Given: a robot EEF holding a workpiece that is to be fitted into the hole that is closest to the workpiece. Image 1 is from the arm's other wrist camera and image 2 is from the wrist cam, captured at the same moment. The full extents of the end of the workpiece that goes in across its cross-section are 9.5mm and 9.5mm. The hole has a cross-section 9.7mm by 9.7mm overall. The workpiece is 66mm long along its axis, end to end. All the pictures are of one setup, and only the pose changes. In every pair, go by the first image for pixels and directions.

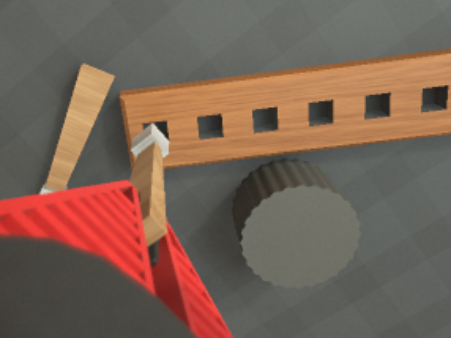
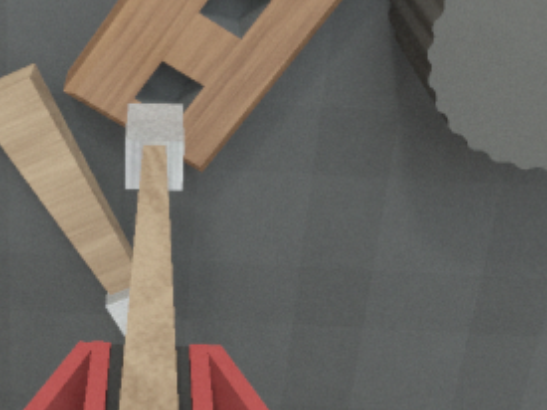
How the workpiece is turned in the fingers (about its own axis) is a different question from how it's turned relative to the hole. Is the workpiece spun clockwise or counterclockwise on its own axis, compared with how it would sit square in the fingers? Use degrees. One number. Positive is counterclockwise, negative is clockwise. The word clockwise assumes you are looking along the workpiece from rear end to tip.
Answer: 0
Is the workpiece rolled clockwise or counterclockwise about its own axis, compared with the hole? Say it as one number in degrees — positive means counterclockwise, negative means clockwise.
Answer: 33

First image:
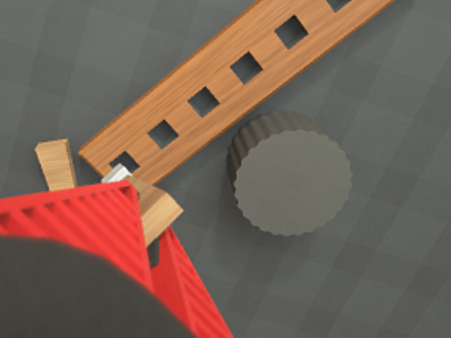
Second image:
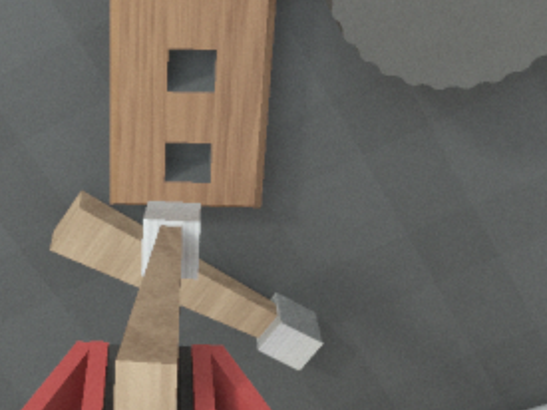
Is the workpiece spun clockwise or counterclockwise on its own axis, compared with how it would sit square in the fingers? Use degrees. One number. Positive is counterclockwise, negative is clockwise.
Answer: -1
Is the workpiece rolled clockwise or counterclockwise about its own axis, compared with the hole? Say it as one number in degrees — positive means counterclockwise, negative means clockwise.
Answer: 0

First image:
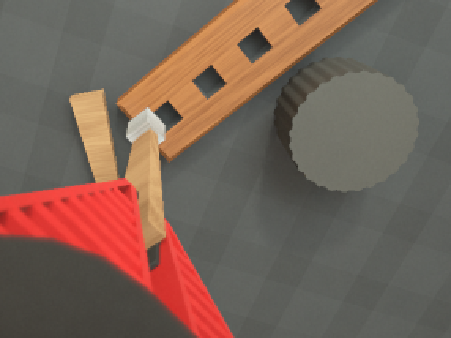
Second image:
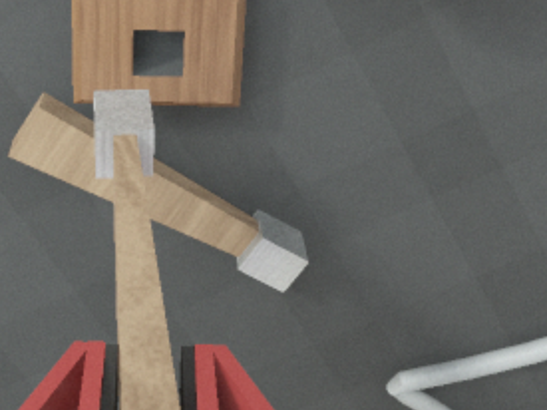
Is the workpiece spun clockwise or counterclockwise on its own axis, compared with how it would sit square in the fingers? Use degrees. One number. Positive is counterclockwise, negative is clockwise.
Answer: 0
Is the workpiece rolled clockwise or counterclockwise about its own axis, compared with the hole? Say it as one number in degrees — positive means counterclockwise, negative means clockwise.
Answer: 0

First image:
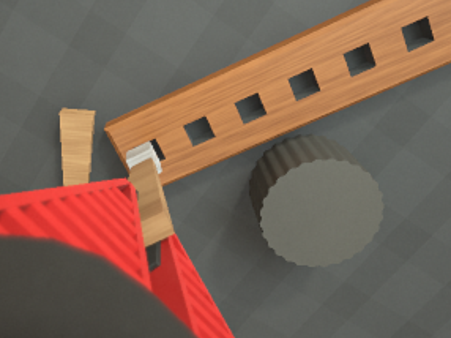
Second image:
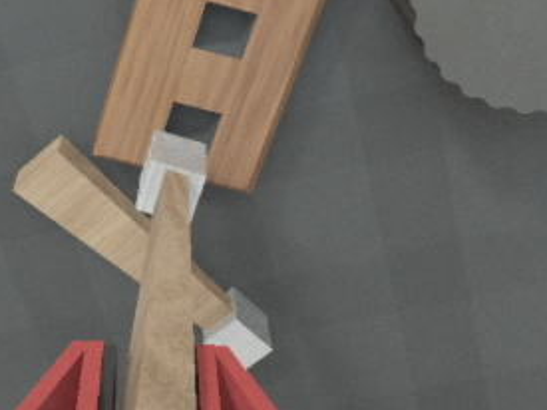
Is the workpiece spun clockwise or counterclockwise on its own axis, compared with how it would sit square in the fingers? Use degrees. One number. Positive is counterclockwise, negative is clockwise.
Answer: -15
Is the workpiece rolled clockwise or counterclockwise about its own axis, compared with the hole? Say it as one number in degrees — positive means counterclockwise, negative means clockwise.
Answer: 0

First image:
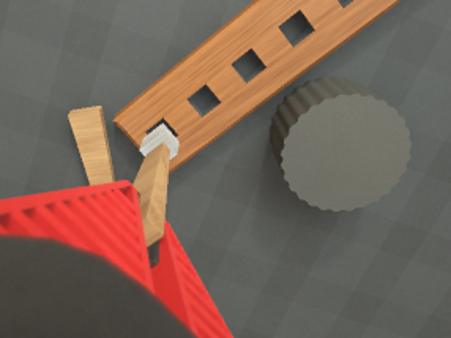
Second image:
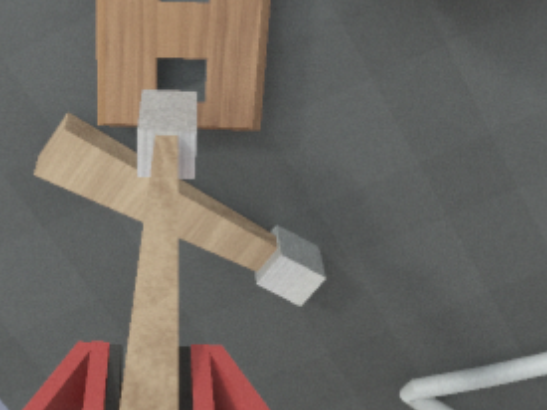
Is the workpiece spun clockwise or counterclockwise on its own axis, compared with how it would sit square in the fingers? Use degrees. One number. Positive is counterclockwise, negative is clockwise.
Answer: 0
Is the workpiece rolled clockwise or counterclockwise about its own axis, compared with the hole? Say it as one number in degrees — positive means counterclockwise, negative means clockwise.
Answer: 0
